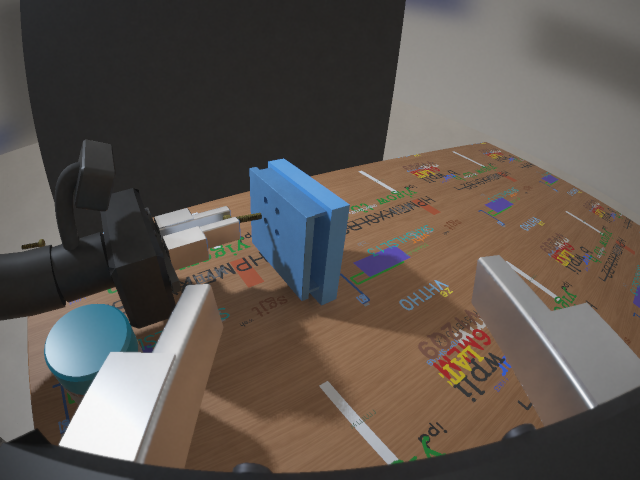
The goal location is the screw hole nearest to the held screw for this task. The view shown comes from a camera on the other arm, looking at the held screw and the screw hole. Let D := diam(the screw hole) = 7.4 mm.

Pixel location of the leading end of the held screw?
[260, 215]

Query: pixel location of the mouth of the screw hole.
[265, 221]

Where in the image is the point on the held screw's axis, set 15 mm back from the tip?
[244, 218]

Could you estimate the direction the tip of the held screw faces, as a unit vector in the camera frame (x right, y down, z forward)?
[0.81, -0.19, 0.55]

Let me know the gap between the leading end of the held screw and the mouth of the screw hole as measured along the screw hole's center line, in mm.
4

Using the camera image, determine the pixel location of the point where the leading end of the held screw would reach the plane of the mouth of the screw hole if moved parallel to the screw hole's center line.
[264, 214]

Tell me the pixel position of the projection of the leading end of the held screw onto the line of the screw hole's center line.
[261, 222]

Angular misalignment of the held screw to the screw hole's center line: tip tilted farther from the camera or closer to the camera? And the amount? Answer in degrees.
3 deg farther

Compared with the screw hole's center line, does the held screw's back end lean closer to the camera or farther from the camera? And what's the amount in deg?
3 deg closer

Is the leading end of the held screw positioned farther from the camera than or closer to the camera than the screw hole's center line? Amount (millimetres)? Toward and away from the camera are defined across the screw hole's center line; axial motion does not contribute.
Hard to tell from this view: somewhere between 4 mm closer and 6 mm farther. I'd look again from closer, or from another side.

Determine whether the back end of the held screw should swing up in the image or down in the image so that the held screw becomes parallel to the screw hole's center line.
down

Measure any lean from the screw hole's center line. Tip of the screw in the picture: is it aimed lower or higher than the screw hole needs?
lower

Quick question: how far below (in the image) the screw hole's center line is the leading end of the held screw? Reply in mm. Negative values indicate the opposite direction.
-6
